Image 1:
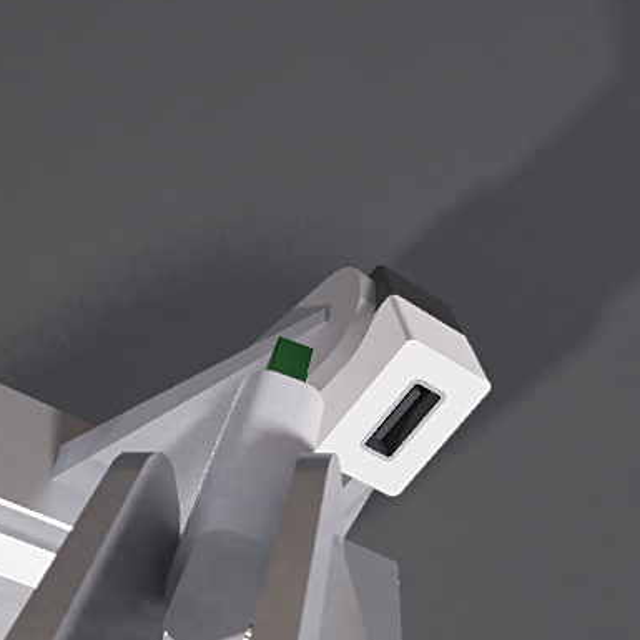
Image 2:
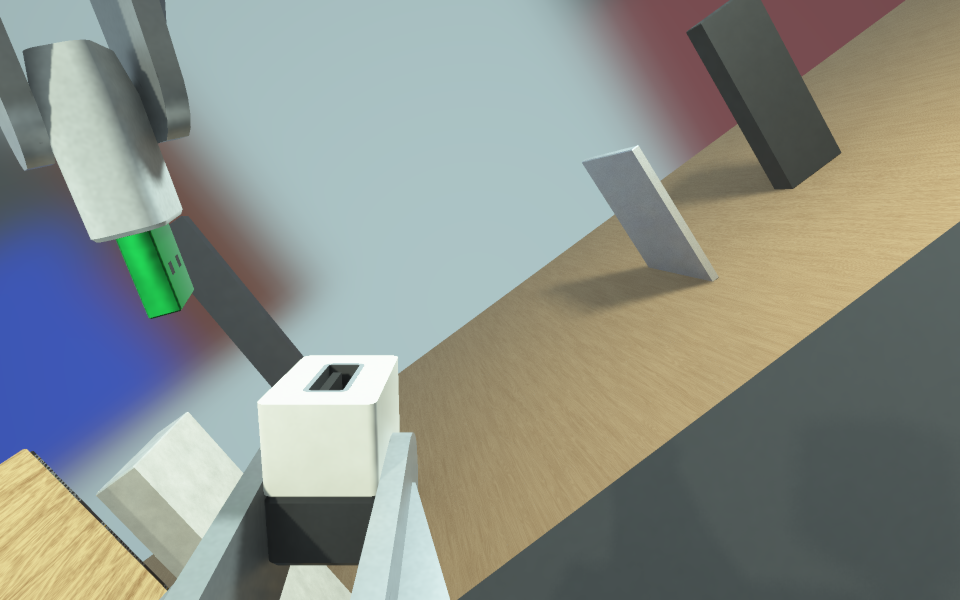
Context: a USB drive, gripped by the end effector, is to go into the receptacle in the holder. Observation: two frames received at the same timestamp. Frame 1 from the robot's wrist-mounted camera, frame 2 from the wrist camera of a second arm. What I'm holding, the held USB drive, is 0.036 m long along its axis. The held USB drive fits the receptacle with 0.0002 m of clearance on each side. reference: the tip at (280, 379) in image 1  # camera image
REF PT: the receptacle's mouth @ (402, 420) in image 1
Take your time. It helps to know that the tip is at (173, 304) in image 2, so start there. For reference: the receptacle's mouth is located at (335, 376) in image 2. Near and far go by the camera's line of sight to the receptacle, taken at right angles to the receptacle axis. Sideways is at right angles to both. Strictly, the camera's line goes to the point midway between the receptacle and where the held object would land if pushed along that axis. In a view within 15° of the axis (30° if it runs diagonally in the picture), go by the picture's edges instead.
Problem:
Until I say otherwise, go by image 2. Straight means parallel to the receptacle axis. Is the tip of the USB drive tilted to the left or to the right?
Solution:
The tip is tilted to the right.
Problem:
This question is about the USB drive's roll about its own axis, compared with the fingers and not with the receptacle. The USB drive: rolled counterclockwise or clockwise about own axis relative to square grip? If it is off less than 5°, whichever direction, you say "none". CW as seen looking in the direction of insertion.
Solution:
clockwise
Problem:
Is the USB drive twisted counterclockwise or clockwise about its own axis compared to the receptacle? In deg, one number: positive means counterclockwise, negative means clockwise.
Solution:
16
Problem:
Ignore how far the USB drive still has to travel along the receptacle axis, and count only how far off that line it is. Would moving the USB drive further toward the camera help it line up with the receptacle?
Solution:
Yes
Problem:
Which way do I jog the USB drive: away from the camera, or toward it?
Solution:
toward
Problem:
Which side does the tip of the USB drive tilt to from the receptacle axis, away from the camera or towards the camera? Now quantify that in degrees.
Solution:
away, 4°
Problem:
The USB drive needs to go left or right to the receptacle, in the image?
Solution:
Right
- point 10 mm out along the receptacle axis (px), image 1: (418, 464)
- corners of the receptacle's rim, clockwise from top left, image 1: (416, 382), (442, 396), (389, 458), (363, 444)
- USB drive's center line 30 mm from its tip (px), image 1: (232, 550)
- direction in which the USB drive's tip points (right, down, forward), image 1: [0.01, -0.43, 0.90]
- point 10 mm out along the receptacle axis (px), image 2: (332, 311)
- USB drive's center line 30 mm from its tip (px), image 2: (89, 96)
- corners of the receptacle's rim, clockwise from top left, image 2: (329, 364), (360, 364), (343, 390), (307, 390)
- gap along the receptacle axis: 10.7 mm
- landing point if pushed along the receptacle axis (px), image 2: (180, 372)
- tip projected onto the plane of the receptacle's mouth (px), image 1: (272, 335)
